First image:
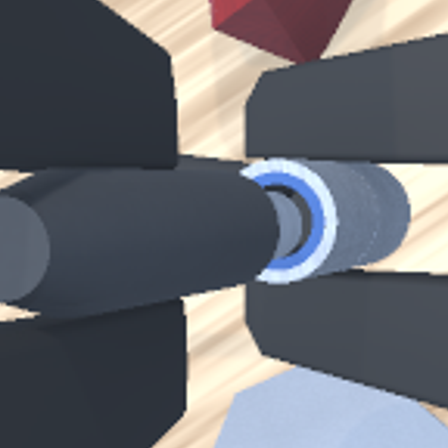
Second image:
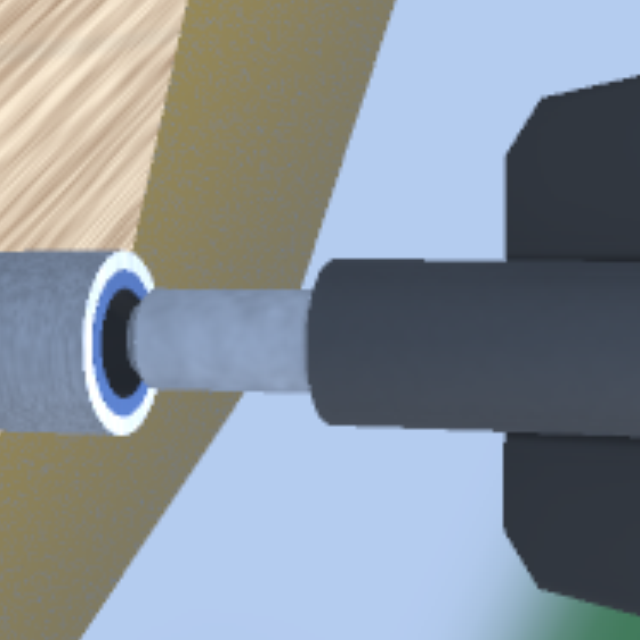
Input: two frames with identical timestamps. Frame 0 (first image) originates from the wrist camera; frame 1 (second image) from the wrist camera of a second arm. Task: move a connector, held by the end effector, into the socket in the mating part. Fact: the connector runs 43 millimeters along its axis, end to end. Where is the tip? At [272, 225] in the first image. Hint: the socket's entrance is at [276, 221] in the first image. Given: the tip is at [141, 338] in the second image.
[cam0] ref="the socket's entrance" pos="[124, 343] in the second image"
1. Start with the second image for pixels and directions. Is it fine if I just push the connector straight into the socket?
Yes. It's lined up and straight, so push it straight in.
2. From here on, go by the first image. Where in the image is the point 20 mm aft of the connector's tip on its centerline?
[173, 233]
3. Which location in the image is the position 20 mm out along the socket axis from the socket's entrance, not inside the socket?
[178, 230]
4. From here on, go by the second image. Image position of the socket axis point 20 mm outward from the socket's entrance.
[482, 348]
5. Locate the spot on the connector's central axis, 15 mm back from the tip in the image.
[406, 343]
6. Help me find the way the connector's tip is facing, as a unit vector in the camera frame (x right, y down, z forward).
[-0.95, -0.03, 0.32]
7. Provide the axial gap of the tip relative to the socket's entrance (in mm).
1.0
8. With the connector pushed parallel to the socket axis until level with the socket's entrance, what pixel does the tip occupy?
[124, 338]
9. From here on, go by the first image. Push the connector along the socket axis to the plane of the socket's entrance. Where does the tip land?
[277, 224]
